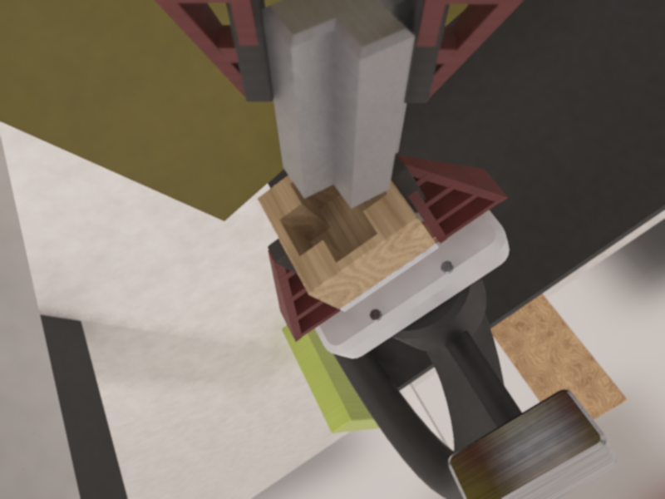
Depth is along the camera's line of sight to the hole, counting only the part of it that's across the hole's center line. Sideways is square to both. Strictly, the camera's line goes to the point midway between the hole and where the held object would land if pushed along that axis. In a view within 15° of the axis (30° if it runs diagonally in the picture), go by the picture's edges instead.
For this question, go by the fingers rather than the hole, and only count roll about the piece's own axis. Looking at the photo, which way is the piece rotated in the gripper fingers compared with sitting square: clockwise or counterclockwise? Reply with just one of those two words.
counterclockwise

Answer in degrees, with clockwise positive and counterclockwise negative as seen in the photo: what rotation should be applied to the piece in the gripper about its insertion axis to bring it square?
+31°

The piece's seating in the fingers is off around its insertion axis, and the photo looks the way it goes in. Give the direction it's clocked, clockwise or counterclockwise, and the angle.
counterclockwise, 31°

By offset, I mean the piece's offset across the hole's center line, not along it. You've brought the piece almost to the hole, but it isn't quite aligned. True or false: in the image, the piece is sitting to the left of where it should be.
False

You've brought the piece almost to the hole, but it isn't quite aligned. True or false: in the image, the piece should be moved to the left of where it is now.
True

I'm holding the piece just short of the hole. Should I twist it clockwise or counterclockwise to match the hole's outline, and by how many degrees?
Clockwise, 3 degrees.

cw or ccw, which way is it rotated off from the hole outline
ccw

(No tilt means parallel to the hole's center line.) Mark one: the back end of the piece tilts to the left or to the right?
right

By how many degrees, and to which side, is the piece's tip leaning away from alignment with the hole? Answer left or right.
24 degrees, left

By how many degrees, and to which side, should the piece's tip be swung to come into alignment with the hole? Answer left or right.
24 degrees, right
